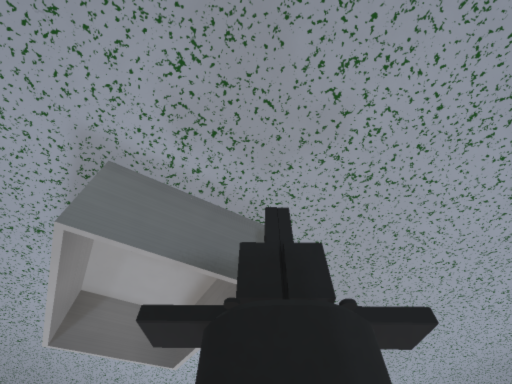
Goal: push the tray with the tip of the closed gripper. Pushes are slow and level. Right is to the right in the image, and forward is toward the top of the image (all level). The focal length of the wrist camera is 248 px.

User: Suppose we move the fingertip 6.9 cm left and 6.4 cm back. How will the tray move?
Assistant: It slides along with almost no turn.
